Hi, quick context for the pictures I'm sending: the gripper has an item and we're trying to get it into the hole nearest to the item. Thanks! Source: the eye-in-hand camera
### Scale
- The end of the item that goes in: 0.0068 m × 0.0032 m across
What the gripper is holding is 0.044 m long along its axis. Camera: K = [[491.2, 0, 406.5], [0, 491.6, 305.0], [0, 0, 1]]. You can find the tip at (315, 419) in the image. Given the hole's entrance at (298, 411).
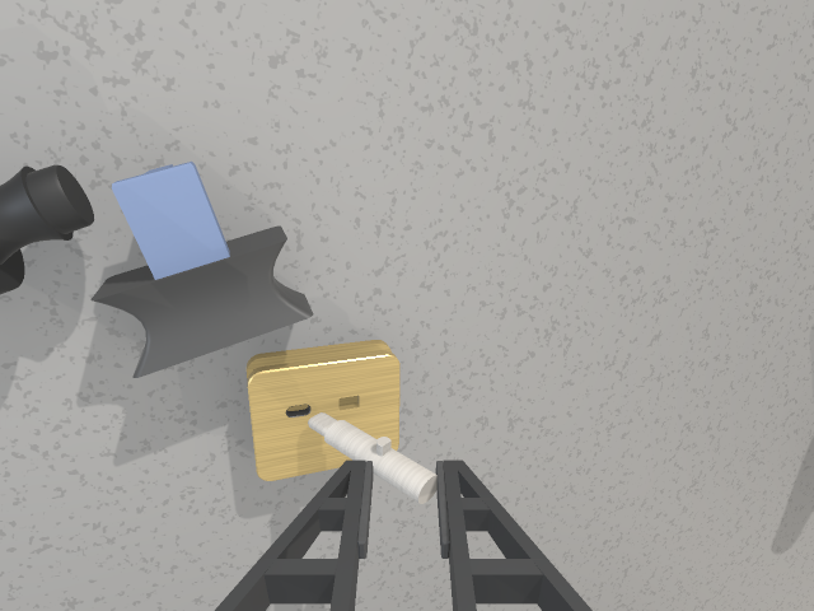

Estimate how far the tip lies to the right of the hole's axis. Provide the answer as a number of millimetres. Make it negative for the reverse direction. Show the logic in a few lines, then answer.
Tip at (315, 419), hole at (298, 411)
Gap along the axis ≈ 2.6 mm
Pushed straight in, it lands at (314, 414)
Its miss has a component of 14.3 px to the right
Scale that way ≈ 3.36 px/mm
Offset = 14.3 / 3.36 = 4.3 mm
So: 4.3

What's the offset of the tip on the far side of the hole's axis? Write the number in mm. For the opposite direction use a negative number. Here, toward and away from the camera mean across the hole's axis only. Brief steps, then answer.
Tip at (315, 419), hole at (298, 411)
Gap along the axis ≈ 2.6 mm
Pushed straight in, it lands at (314, 414)
Its miss has a component of 8.2 px further from the camera
Scale that way ≈ 2.78 px/mm
Offset = 8.2 / 2.78 = 2.9 mm
So: 2.9

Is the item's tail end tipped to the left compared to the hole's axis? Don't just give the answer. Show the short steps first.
Tip at (315, 419)
30 mm back along its center line: (387, 463)
If it were straight, that would be at (334, 483)
The difference has a component of 57.7 px to the right
At about 3.92 px/mm, that's 57.7 / 3.92 = 14.7 mm
Its tail end leans asin(14.7 / 30) = 29° that way, so its tip points to the left
So: No

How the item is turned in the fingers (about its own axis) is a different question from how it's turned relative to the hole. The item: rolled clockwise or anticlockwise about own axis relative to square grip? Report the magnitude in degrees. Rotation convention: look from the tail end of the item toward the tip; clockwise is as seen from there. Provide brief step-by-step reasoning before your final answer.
Across its tip, its midline runs from (308, 423) to (323, 415)
Square in the fingers, that would run from (308, 423) to (323, 414)
So it's rolled about 2° clockwise
So: Clockwise, 2 deg

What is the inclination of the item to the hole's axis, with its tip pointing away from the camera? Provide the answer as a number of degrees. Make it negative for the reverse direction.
-7

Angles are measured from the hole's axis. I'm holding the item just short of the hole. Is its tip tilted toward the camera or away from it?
Toward the camera.

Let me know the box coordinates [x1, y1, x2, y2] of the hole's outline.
[286, 405, 310, 417]

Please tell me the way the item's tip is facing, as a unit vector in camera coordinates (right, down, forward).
[-0.75, -0.26, 0.60]

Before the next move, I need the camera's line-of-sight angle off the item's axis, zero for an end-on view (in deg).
49 deg

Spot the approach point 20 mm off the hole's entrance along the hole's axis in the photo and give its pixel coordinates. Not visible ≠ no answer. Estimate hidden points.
(308, 449)

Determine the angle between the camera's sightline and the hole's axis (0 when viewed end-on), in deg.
32 deg

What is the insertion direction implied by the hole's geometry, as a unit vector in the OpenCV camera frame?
[-0.32, -0.33, 0.89]

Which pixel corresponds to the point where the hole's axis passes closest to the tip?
(299, 415)
